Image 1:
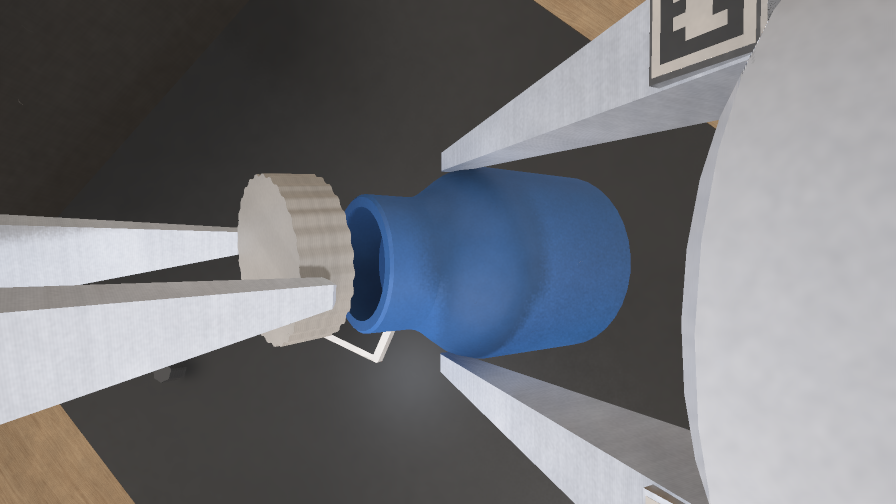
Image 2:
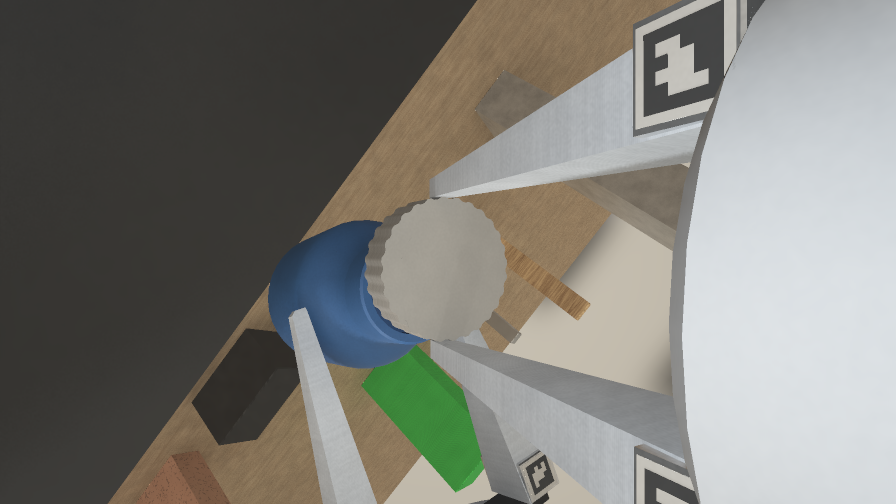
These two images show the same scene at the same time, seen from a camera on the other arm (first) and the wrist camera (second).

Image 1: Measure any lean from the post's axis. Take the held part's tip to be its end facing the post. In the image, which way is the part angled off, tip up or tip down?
Tip up
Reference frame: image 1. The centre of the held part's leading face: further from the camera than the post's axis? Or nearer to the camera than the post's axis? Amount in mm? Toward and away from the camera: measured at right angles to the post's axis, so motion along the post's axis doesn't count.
6.0 mm further
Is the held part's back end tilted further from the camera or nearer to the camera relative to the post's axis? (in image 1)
Nearer
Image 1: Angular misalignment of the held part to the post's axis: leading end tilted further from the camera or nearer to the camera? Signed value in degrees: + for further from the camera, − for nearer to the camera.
6
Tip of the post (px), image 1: (359, 263)
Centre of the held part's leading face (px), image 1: (314, 255)
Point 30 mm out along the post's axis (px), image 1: (249, 265)
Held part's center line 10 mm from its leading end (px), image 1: (279, 259)
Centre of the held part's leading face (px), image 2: (428, 267)
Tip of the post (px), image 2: (412, 288)
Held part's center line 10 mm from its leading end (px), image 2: (442, 268)
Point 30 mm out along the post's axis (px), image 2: (459, 282)
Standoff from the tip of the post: 11.1 mm
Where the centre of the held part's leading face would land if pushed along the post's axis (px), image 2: (412, 270)
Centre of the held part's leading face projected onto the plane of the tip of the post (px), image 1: (351, 255)
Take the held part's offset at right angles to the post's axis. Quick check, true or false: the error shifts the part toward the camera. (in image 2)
False
